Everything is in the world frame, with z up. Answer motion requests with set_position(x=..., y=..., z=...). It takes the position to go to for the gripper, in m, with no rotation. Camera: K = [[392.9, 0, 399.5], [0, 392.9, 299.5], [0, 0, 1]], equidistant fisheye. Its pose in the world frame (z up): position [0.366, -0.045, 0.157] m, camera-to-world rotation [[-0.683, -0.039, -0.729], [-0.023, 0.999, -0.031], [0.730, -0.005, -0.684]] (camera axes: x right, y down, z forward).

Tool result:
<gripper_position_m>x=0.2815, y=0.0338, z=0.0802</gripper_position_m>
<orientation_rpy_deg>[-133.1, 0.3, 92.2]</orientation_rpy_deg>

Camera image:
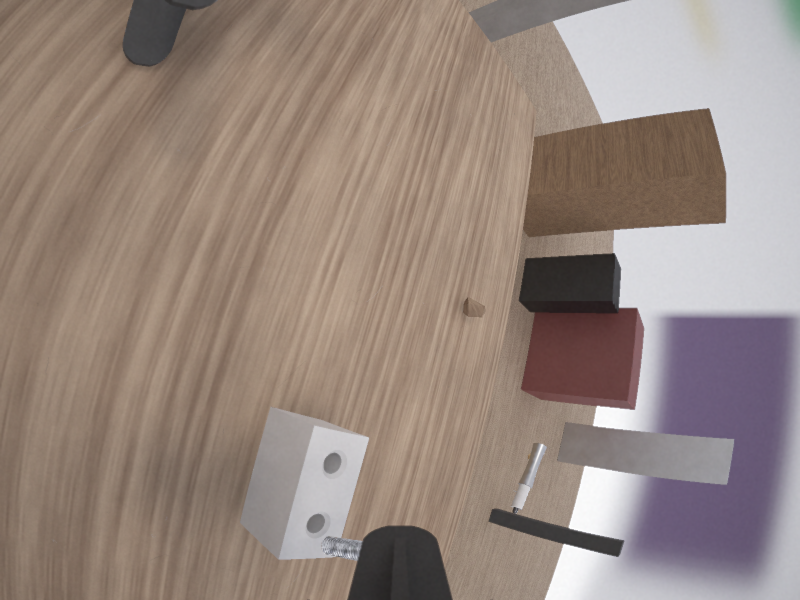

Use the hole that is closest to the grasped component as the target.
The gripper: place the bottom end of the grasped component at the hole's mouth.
set_position(x=0.2770, y=0.0319, z=0.0676)
